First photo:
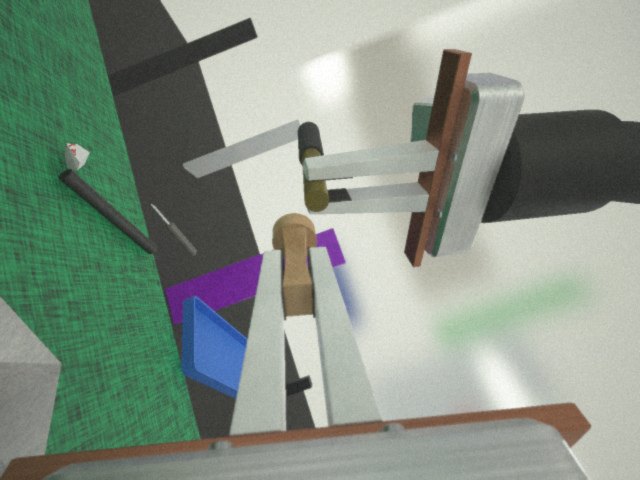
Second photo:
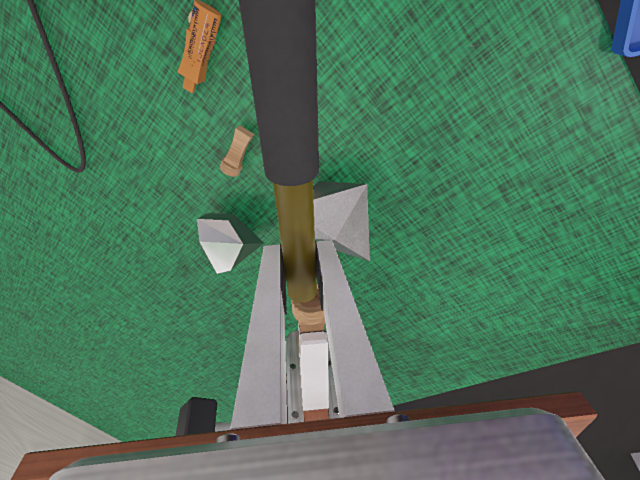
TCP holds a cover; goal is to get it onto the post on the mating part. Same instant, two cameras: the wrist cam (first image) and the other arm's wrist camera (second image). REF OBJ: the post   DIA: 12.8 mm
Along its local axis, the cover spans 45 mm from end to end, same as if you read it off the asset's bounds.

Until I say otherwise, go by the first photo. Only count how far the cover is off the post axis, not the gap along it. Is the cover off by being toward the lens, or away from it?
Away from the lens, 4 mm.
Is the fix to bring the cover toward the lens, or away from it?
Toward the lens, 4 mm.
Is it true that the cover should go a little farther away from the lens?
No
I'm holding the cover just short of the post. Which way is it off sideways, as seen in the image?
Left.
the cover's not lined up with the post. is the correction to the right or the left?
to the right
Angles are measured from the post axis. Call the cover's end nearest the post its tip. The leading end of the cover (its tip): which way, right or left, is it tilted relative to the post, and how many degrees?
Left, 2°
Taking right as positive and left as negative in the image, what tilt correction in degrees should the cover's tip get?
2°
